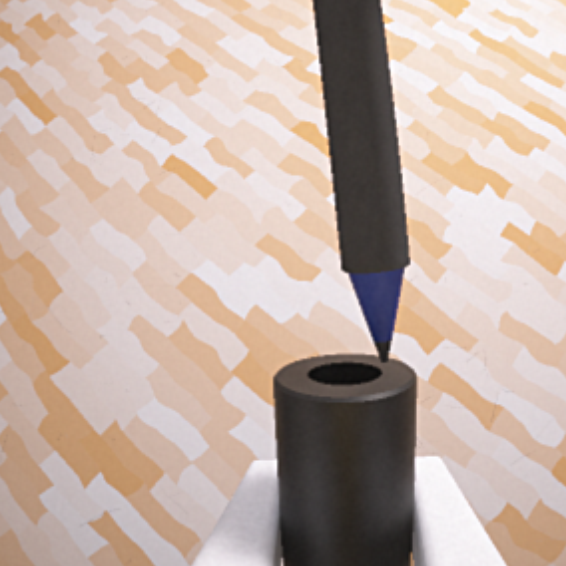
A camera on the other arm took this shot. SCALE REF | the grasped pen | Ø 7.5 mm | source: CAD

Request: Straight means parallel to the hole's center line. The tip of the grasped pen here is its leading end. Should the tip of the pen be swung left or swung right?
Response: It should be swung left.
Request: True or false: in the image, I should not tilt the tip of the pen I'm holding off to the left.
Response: False
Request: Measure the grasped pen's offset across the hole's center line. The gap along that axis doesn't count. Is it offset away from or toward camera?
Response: Away
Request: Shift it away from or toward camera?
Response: Toward
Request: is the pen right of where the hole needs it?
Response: yes
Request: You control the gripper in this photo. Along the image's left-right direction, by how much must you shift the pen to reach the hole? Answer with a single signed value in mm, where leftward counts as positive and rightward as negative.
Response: +4.3 mm
